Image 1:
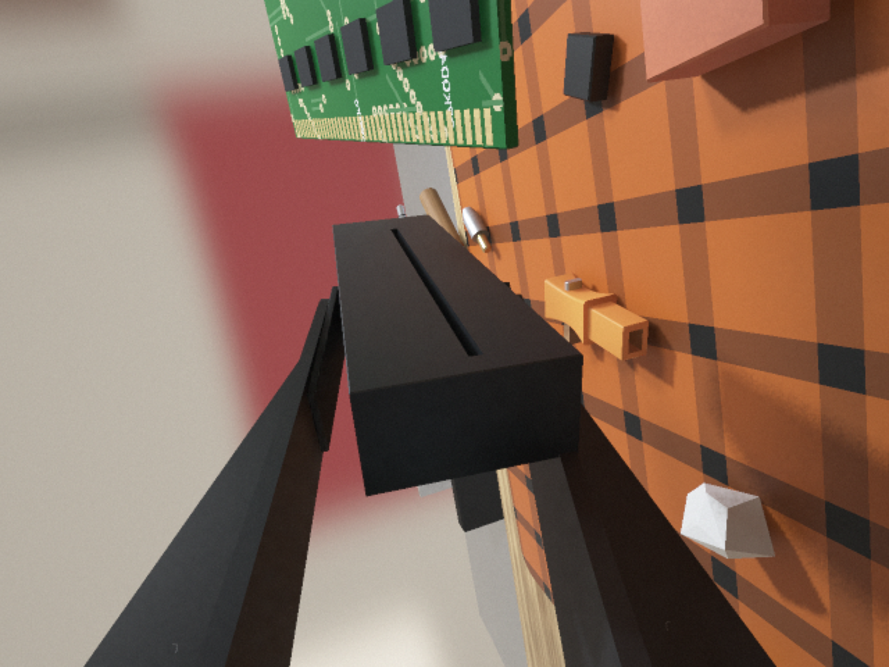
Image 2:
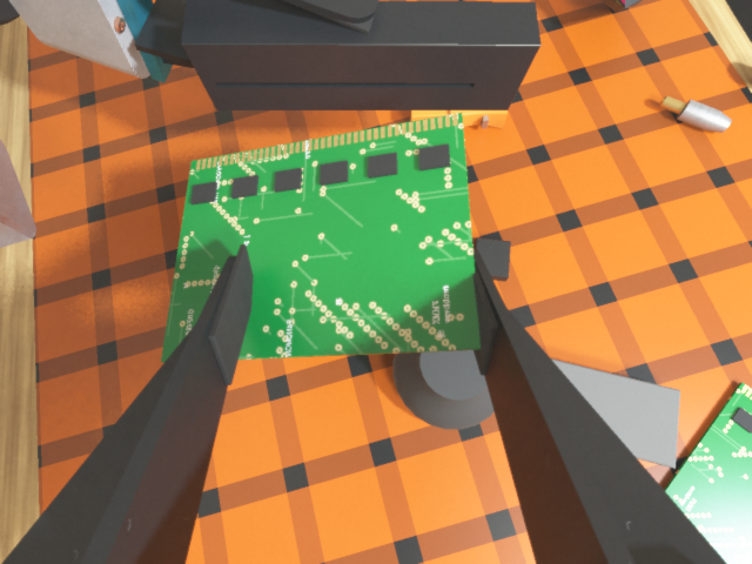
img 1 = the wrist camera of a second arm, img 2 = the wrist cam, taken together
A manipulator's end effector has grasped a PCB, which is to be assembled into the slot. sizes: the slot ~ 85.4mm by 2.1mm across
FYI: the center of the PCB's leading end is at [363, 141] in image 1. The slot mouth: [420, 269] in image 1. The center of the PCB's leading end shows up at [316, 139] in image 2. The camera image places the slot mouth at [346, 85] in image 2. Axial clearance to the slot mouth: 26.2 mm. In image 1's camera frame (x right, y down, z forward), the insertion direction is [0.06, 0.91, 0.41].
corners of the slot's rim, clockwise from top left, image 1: [390, 230], [398, 229], [480, 349], [465, 351]
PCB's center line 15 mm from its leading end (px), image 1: [345, 40]
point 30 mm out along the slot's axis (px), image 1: [406, 113]
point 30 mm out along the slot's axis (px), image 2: [346, 166]
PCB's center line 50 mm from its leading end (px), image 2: [308, 303]
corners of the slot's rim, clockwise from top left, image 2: [220, 82], [470, 83], [468, 87], [222, 87]
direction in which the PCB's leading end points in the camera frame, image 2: [0.00, -0.95, 0.31]
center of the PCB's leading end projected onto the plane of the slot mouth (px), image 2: [317, 64]
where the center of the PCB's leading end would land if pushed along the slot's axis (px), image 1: [381, 287]

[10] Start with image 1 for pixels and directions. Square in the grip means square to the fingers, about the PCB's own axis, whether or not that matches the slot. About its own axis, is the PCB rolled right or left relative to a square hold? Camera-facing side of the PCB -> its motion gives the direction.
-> right

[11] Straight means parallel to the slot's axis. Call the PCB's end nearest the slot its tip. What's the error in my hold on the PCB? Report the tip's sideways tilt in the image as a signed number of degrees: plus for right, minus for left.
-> 4°

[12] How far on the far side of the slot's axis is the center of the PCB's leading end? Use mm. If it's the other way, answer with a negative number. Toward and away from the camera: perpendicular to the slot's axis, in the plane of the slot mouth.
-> -9

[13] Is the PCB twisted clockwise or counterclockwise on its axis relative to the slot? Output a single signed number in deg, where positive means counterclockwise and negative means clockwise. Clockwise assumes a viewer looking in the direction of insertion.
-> 17

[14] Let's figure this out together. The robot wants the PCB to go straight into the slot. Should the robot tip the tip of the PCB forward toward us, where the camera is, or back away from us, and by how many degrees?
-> Forward toward us, 2 degrees.
